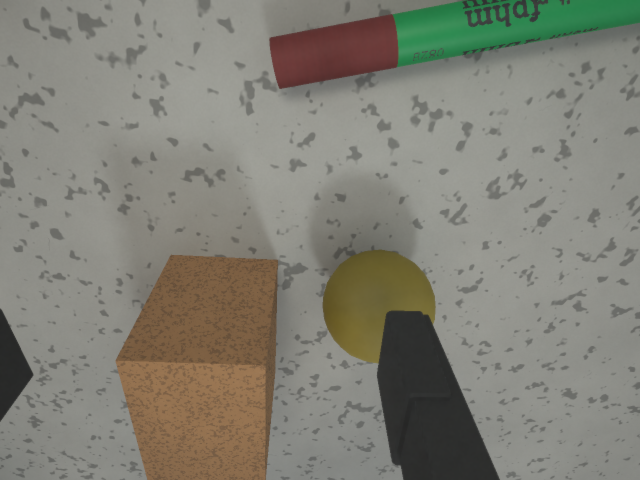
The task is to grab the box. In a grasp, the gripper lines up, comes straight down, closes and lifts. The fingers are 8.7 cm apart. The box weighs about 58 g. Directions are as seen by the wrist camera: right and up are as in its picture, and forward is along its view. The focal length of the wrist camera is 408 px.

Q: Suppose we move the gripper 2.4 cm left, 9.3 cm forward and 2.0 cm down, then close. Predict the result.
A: It's held firmly, and lifts cleanly.

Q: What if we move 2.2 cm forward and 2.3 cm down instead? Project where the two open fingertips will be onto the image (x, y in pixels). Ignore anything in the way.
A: (75, 402) and (369, 402)

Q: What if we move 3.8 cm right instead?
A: (178, 342) and (534, 345)

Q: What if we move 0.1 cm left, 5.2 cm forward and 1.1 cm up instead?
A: (120, 278) and (356, 280)

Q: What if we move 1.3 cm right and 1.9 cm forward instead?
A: (113, 327) and (414, 329)

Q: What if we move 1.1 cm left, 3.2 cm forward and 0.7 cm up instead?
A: (60, 296) and (333, 299)

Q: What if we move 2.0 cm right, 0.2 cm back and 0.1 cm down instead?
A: (99, 349) and (466, 351)

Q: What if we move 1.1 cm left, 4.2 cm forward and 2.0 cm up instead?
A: (77, 253) and (331, 256)
